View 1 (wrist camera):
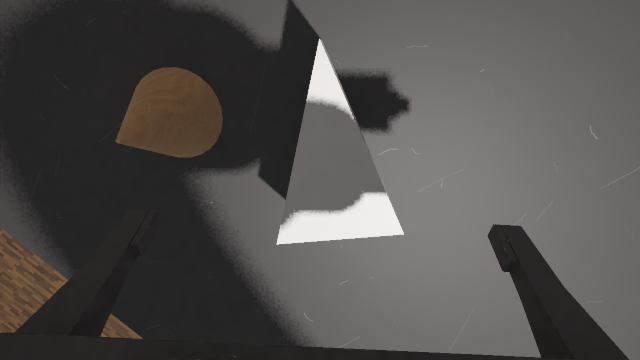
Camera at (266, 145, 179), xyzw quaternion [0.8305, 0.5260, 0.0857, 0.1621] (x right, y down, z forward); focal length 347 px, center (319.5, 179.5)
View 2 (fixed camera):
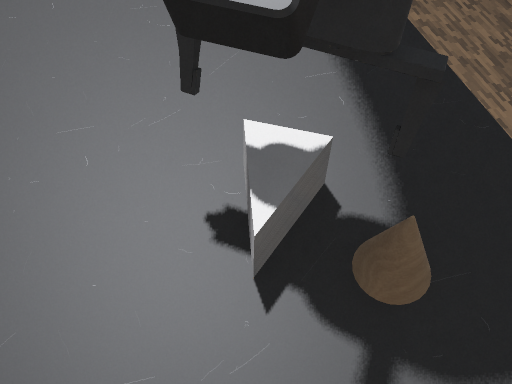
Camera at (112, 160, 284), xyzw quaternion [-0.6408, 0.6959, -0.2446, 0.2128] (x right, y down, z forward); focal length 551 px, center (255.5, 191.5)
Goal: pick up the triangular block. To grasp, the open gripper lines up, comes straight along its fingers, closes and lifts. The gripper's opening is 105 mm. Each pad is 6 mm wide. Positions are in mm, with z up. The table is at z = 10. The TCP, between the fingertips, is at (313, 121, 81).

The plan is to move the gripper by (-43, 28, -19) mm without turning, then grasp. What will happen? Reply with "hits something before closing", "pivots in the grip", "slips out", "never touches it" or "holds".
never touches it

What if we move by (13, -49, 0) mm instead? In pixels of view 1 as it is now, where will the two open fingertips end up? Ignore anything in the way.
(67, 296) and (361, 309)

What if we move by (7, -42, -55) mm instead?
(148, 208) and (360, 216)
